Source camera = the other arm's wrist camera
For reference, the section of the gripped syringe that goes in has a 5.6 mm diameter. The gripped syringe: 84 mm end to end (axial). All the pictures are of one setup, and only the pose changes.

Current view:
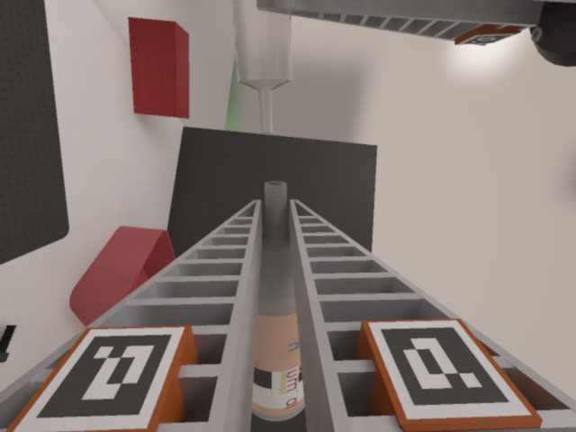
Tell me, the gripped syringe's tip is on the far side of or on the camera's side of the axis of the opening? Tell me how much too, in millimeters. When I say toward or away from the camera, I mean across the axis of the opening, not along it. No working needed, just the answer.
Camera's side, 4.4 mm

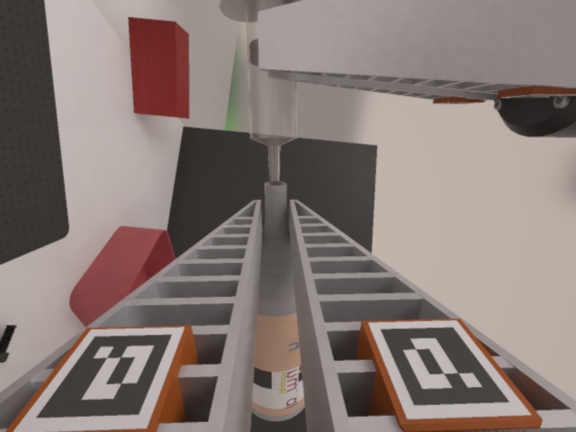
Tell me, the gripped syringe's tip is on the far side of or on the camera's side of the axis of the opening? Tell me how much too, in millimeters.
Far side, 4.0 mm

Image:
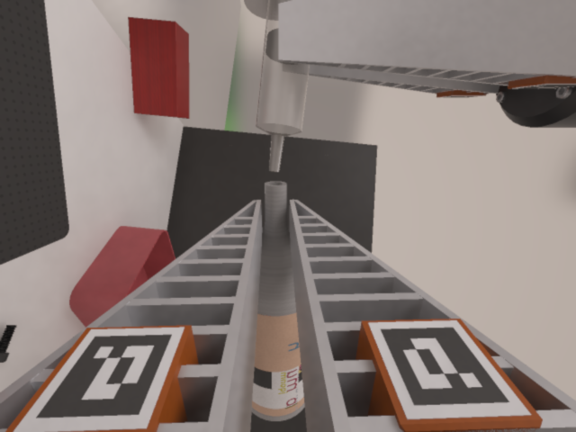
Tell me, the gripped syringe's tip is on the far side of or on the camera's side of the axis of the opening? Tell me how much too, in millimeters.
Far side, 2.3 mm
